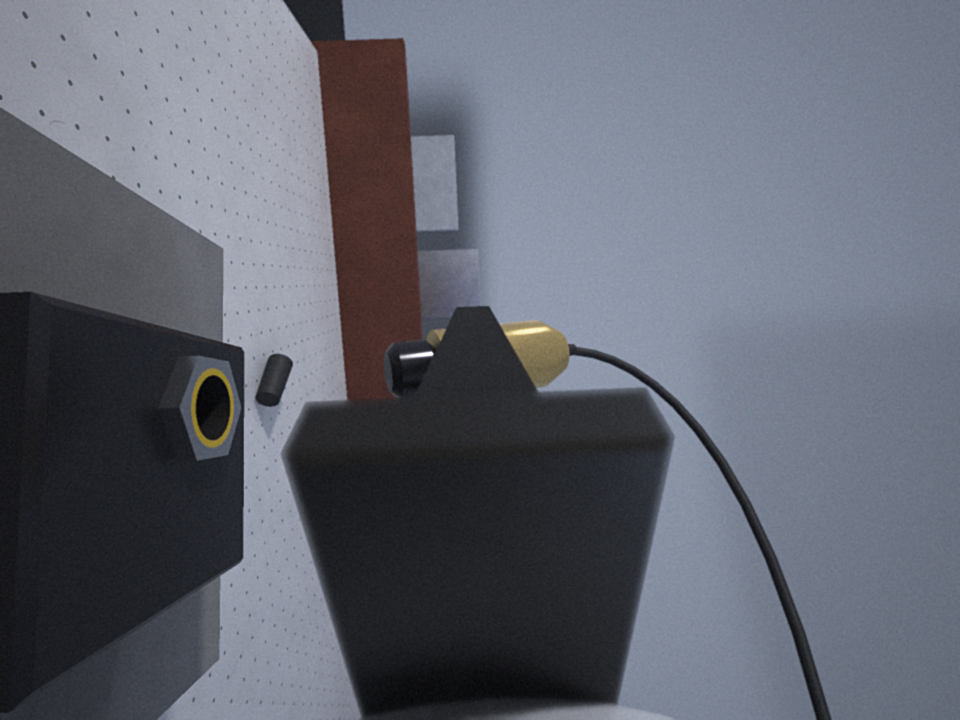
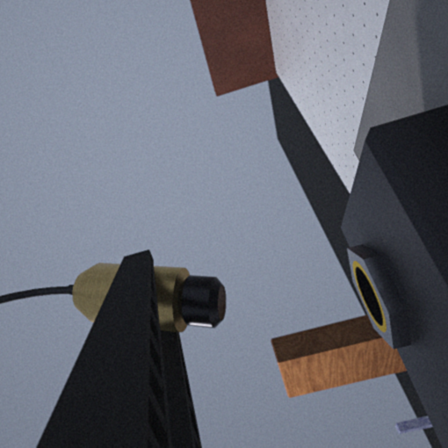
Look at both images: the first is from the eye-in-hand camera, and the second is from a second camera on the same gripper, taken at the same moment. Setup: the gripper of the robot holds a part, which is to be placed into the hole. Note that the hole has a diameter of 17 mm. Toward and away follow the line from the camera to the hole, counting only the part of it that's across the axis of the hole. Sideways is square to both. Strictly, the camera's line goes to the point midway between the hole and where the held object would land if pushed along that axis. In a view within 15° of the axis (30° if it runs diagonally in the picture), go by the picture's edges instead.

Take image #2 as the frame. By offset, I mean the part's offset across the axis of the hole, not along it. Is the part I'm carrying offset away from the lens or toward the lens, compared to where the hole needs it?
It's offset away from the lens.
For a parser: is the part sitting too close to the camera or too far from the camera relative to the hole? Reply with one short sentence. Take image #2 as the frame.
It is too far from the camera.
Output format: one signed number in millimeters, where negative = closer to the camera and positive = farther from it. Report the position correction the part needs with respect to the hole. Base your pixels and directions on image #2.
-9.9
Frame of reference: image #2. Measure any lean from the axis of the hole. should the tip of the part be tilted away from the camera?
yes
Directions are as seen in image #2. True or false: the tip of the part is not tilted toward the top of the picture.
True
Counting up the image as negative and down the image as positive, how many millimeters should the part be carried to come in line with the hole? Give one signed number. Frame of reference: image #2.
+8.6 mm
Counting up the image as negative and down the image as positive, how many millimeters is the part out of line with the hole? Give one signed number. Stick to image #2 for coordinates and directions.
-8.6 mm
